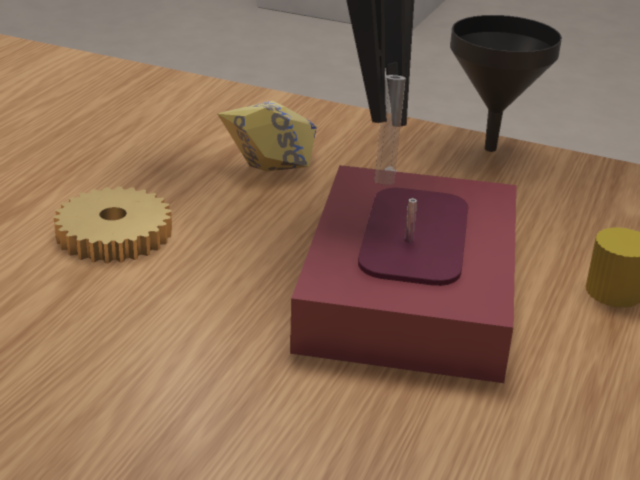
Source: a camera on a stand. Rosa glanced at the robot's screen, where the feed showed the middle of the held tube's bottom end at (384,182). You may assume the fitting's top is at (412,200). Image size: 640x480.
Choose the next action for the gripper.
Tilt the held tube's top 10.3 degrees closer to the camera, pivoting on its lower end. Move the held tube 0.0130 m right and 0.0132 m closer to the camera. Then guide it straight on.
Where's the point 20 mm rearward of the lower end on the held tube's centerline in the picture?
(388,137)
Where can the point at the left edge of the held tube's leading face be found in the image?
(374,181)
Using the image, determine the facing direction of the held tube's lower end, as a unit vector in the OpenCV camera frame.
[-0.08, 0.93, 0.35]
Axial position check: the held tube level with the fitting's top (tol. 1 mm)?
Yes
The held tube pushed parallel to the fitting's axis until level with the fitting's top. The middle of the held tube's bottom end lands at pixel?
(384,183)
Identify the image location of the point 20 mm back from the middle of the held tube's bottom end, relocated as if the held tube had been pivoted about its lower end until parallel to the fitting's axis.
(387,140)
